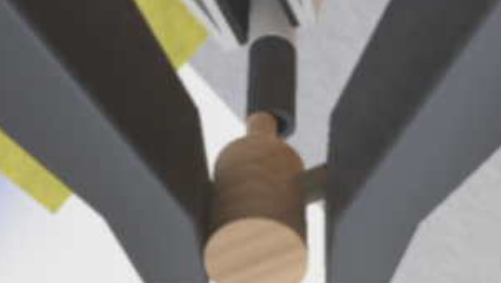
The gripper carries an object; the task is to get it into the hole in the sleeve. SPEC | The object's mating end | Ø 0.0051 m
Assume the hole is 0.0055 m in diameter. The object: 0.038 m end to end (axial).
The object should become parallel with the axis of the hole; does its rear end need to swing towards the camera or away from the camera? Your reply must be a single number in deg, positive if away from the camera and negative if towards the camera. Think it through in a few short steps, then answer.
If it were straight, the object would be seen about 49° from end-on
It's seen about 29° from end-on
Its rear end leans 49 - 29 = 20° towards the camera, so its tip points away from the camera
Final answer: +20
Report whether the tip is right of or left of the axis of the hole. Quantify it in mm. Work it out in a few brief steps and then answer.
Tip at (261, 125), hole at (270, 125)
Gap along the axis ≈ 0.9 mm
Pushed straight in, it lands at (261, 121)
Its miss has a component of 9.7 px left
Scale that way ≈ 5.98 px/mm
Offset = 9.7 / 5.98 = 1.6 mm
Final answer: Left, 1.6 mm
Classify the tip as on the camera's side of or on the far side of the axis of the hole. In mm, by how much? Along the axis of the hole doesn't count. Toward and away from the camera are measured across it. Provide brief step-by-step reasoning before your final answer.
Tip at (261, 125), hole at (270, 125)
Gap along the axis ≈ 0.9 mm
Pushed straight in, it lands at (261, 121)
Its miss has a component of 3.7 px towards the camera
Scale that way ≈ 4.0 px/mm
Offset = 3.7 / 4.0 = 0.9 mm
Final answer: Camera's side, 0.9 mm
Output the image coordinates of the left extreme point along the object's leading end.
(245, 124)
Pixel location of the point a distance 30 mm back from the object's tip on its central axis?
(257, 228)
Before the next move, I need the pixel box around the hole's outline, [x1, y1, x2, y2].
[254, 114, 286, 136]
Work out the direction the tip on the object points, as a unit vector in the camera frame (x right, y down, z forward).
[-0.08, -0.68, 0.73]
